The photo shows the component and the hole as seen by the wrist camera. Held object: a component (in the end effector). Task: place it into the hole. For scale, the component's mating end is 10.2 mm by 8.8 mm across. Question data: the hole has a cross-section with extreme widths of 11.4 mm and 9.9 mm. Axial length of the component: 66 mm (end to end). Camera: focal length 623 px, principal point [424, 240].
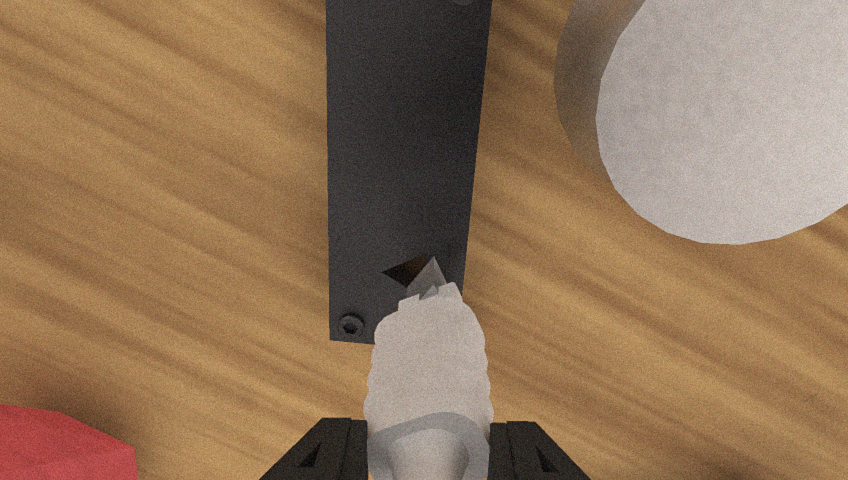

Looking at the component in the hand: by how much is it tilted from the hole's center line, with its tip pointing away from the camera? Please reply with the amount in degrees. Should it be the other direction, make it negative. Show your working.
If it were straight, the component would be seen about 30° from end-on
It's seen about 30° from end-on
Its tail end leans 30 - 30 = 0°
Answer: 0
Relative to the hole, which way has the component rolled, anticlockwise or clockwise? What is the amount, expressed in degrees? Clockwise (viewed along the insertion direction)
Anticlockwise, 27°
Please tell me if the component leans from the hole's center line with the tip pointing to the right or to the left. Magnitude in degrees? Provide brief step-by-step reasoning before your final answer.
Tip at [430, 277]
50 mm back along its center line: [428, 437]
If it were straight, that would be at [408, 438]
The difference has a component of 18.9 px to the right
At about 6.42 px/mm, that's 18.9 / 6.42 = 2.9 mm
Its tail end leans asin(2.9 / 50) = 3° that way, so its tip points to the left
Answer: Left, 3°
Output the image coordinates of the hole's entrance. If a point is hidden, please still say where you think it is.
[410, 274]
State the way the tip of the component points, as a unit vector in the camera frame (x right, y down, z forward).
[0.02, -0.44, 0.90]
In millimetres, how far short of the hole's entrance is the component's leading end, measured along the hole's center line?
0.4 mm
